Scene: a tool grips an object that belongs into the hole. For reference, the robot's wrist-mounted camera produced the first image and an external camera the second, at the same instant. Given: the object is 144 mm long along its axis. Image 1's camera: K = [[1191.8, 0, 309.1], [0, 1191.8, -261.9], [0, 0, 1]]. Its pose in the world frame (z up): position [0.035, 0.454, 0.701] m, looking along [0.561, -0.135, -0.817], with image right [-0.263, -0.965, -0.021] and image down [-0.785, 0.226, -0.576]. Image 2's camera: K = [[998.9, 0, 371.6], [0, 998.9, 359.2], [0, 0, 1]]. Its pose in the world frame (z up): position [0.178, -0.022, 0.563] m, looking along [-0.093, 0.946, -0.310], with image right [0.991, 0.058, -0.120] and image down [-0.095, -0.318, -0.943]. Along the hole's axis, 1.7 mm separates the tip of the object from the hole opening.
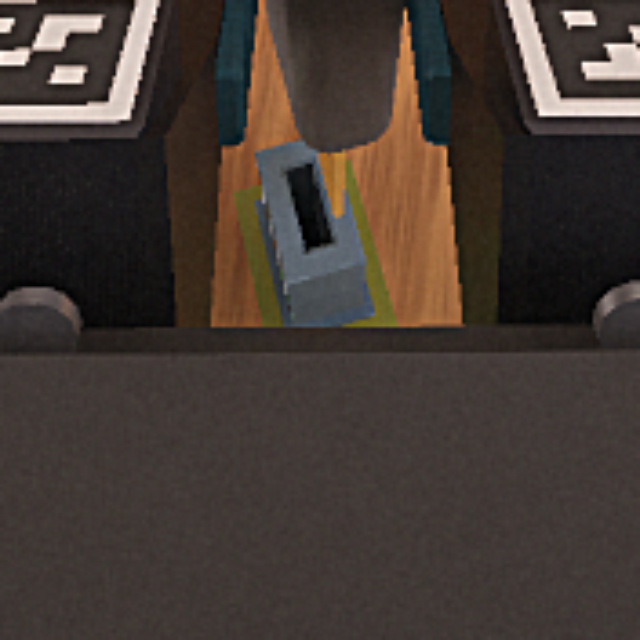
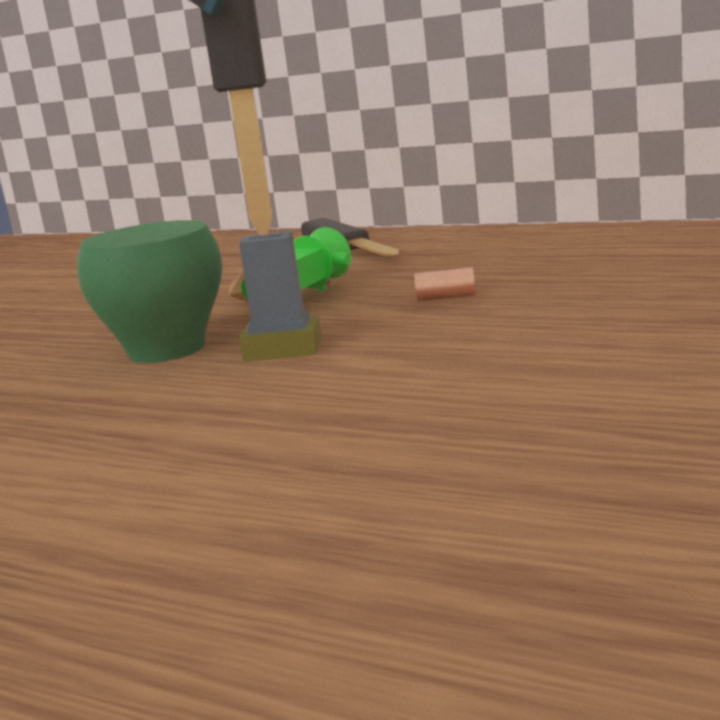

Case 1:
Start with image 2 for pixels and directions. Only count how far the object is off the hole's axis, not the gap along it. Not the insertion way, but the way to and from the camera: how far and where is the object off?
4 mm too close to the camera

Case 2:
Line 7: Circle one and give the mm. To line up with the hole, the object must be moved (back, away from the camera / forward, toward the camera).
Back, away from the camera, 4 mm

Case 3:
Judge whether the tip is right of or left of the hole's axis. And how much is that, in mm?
1 mm left

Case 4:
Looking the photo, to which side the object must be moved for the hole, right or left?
Right
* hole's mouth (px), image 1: (308, 204)
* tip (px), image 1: (330, 196)
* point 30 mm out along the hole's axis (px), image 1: (304, 156)
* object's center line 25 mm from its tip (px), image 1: (330, 156)
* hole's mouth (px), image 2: (265, 236)
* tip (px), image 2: (263, 234)
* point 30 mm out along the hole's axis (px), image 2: (255, 173)
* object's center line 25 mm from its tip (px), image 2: (255, 181)
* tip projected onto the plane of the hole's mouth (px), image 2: (264, 238)
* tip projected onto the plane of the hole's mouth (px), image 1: (330, 199)
